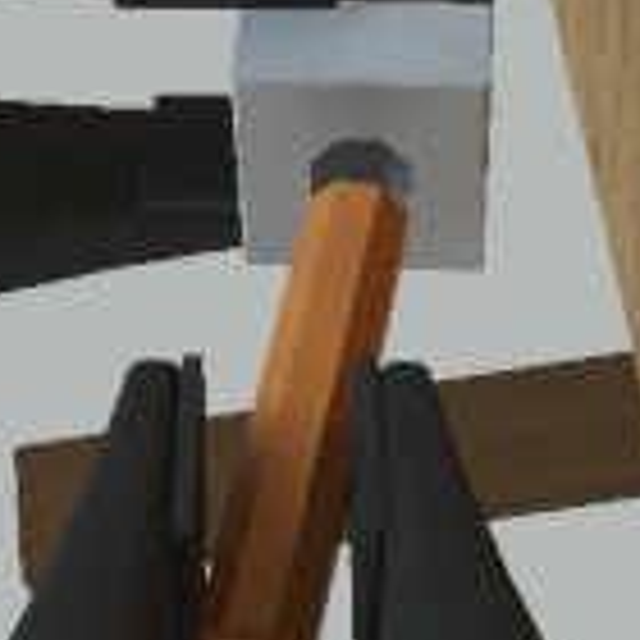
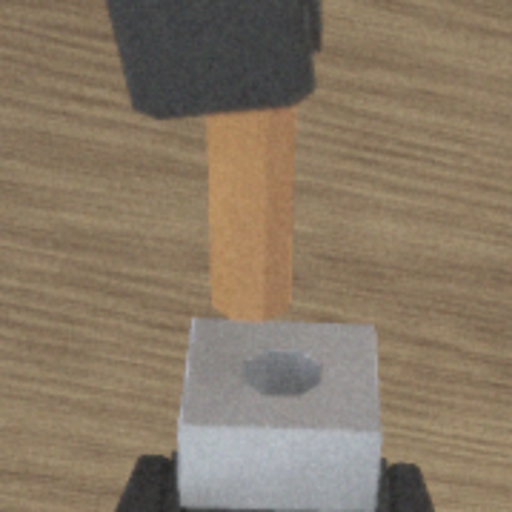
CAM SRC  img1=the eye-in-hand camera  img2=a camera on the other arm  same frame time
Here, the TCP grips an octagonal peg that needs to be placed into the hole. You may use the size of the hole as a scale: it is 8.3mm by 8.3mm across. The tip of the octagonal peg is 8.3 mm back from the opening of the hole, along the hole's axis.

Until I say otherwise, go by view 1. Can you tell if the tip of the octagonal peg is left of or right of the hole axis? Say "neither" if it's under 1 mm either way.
neither
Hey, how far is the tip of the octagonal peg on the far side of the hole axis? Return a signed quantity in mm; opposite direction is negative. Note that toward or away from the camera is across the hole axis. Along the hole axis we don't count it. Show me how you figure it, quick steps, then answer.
View 1: tip at [359, 216], hole at [360, 180]
View 2: tip at [251, 301], hole at [282, 372]
Let g be the gap along the axis, d the offset away from view 1's camera, and s the offset to the right in view 1
s ≈ 0.2 mm
In view 1 it looks 2.8 mm out along the axis: 0.65 g + 0.76 d = 2.8
In view 2 it looks 7.1 mm out along the axis: 0.82 g - 0.06 d + 0.57 s = 7.1
Solving: g = 8.3 mm, d = -3.4 mm
Answer: -3.4
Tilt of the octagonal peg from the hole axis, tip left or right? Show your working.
Tip at [359, 216]
30 mm back along its center line: [290, 498]
If it were straight, that would be at [329, 502]
The difference has a component of 38.7 px left
At about 14.32 px/mm, that's 38.7 / 14.32 = 2.7 mm
Its back end leans asin(2.7 / 30) = 5° that way, so its tip points right
Answer: Right
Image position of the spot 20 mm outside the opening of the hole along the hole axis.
[342, 351]
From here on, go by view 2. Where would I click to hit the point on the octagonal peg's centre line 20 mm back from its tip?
[251, 127]
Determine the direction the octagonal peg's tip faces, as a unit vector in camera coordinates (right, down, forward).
[-0.04, 0.71, 0.71]
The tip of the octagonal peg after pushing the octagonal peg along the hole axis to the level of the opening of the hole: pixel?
[250, 368]
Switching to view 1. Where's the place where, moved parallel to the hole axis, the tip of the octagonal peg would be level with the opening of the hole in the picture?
[366, 148]
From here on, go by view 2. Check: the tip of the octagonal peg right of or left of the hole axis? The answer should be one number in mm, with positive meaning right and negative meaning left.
-3.4
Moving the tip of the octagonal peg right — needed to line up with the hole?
Yes
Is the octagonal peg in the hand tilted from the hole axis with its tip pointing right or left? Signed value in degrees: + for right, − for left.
0
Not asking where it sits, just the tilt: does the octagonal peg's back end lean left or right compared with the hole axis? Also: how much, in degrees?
0°
